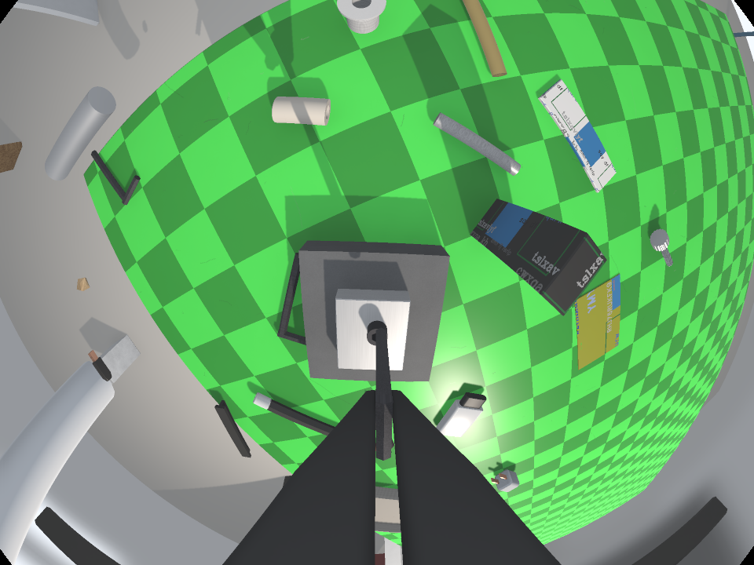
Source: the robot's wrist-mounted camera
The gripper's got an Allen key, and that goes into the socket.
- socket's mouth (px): (377, 337)
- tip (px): (381, 332)
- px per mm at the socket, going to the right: 1.9
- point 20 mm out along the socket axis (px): (377, 361)
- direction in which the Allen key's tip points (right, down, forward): [0.00, -0.21, 0.98]
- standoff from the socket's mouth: 3.3 mm
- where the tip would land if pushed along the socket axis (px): (380, 329)
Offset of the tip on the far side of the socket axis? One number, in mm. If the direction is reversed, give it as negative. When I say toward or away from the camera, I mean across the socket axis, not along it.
-5.1
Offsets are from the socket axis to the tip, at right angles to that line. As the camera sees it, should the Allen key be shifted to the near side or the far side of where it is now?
the far side
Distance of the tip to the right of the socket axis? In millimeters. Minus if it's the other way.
2.0
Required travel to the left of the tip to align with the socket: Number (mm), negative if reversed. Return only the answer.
2.0
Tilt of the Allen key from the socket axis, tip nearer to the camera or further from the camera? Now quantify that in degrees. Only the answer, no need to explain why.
further, 12 degrees
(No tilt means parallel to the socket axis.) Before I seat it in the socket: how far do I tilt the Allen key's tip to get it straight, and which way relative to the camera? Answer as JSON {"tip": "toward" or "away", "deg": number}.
{"tip": "toward", "deg": 12}
